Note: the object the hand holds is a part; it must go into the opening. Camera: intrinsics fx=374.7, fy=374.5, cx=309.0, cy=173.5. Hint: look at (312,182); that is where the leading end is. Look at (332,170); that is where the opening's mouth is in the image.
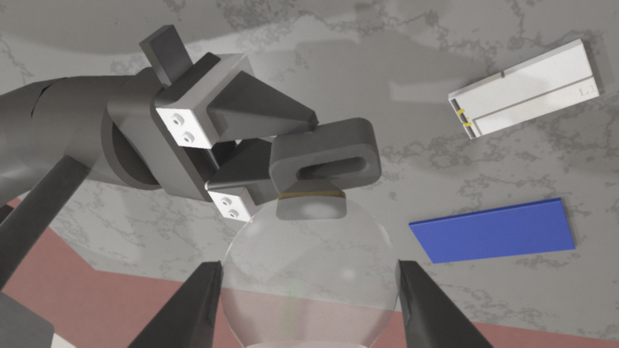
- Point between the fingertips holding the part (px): (309,266)
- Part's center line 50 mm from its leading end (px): (307,319)
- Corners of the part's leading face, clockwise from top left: (295,180), (328,178), (329,184), (296,186)
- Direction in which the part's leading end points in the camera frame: [0.03, -0.68, 0.73]
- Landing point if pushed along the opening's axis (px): (312,181)
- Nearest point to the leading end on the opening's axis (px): (332,171)
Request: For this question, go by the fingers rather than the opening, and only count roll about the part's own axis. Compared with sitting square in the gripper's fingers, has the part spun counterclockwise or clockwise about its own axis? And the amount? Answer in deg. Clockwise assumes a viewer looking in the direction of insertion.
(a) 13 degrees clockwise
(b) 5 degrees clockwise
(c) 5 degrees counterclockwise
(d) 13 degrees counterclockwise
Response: c
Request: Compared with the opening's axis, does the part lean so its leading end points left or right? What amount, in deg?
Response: Right, 2 degrees
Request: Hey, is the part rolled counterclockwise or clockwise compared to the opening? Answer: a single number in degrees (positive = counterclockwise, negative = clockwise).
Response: -9
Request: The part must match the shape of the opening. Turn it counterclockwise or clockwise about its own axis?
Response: Counterclockwise
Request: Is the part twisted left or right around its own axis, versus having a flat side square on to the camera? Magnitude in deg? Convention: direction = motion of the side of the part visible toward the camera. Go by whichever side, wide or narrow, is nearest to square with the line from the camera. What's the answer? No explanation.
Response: Left, 6 degrees
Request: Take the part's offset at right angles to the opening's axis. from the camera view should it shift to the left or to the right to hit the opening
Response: to the right
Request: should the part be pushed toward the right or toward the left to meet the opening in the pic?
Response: toward the right
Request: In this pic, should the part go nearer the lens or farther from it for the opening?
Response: Nearer
